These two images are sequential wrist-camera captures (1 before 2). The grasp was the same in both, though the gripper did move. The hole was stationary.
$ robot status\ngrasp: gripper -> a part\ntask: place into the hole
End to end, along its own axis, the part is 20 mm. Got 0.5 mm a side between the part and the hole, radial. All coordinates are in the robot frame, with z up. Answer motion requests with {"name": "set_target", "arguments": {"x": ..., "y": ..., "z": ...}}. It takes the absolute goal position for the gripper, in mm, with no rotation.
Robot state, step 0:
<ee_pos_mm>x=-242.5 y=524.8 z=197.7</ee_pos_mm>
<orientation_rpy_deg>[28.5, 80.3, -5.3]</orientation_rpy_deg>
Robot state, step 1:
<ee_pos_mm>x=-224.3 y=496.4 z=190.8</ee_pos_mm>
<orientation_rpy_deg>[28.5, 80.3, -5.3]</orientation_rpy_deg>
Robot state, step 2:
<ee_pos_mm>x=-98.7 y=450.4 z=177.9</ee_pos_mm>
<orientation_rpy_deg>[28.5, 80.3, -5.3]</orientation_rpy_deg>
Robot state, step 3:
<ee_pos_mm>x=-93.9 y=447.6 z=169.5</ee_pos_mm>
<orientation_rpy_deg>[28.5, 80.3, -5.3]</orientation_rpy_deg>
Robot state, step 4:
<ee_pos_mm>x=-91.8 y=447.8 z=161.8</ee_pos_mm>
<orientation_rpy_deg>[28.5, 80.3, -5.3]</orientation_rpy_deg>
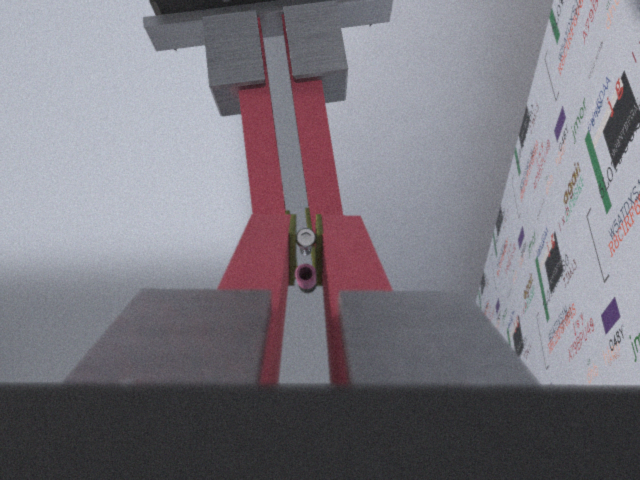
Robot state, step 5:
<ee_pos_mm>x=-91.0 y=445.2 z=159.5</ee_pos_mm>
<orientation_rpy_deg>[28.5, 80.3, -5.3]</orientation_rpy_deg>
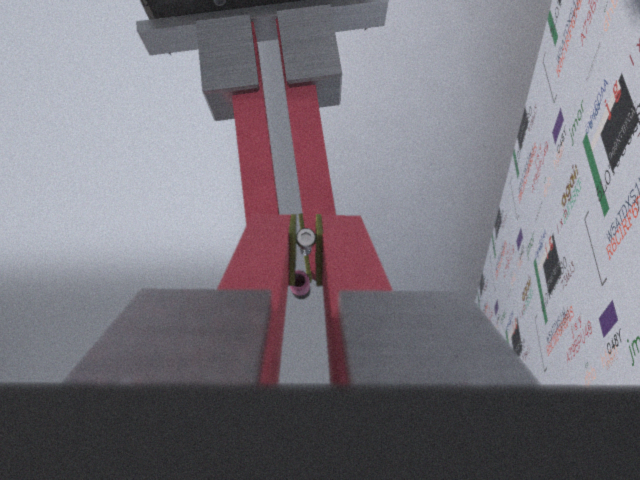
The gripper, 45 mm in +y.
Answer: {"name": "set_target", "arguments": {"x": -91.0, "y": 490.2, "z": 159.5}}
